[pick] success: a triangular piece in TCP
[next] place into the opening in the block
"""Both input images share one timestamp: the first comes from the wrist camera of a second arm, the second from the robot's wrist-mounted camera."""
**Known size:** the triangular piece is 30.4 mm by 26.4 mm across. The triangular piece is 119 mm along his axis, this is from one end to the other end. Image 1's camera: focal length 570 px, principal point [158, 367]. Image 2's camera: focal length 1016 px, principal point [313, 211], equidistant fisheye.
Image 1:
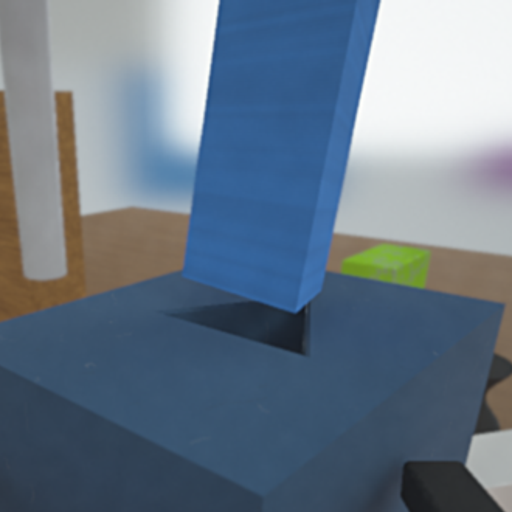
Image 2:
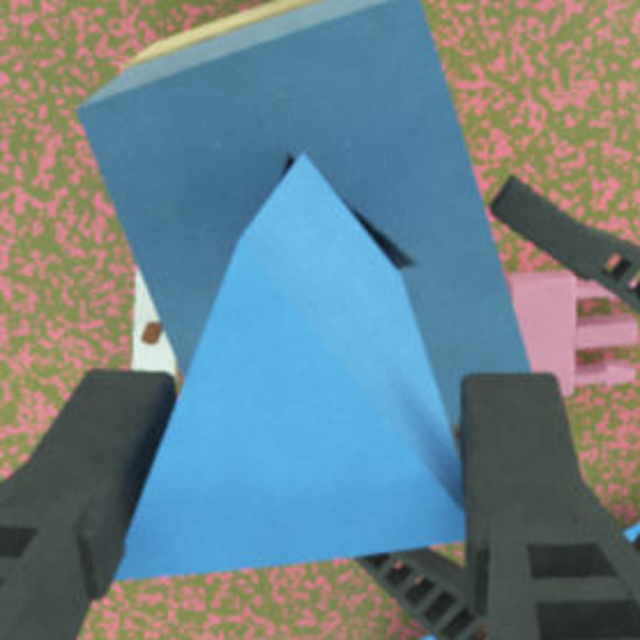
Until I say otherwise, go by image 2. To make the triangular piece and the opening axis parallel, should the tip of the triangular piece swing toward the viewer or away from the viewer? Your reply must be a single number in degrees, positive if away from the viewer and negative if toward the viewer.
-9

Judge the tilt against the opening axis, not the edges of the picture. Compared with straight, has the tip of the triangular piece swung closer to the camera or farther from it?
farther

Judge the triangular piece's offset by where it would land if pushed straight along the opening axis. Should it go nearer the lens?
No

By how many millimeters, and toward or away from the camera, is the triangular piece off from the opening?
2 mm toward the camera.

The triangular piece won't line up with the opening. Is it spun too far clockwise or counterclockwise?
It's spun 10° too far clockwise.

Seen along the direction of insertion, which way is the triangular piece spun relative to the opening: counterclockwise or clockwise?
It's spun clockwise.

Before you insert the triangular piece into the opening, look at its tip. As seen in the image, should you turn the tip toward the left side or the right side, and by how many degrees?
The left side, 2 degrees

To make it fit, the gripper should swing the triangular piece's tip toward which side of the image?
Left

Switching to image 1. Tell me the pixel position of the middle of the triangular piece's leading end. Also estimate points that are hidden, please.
[264, 292]

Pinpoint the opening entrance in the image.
[256, 318]

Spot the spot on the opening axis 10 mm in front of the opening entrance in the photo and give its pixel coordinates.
[259, 268]

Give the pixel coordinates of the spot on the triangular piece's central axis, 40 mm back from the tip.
[305, 66]

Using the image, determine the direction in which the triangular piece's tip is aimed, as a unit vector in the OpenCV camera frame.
[-0.12, 0.94, 0.31]

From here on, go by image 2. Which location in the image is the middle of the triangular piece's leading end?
[316, 243]

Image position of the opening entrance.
[319, 247]

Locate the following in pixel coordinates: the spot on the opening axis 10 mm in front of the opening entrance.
[320, 263]

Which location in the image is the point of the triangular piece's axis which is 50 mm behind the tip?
[307, 292]

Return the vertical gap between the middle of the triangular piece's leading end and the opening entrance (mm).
5 mm

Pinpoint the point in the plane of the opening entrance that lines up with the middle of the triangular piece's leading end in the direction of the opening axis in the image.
[316, 235]

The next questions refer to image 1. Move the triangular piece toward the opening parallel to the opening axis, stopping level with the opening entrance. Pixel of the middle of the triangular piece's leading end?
[263, 315]

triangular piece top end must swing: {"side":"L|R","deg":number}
{"side":"L","deg":6}
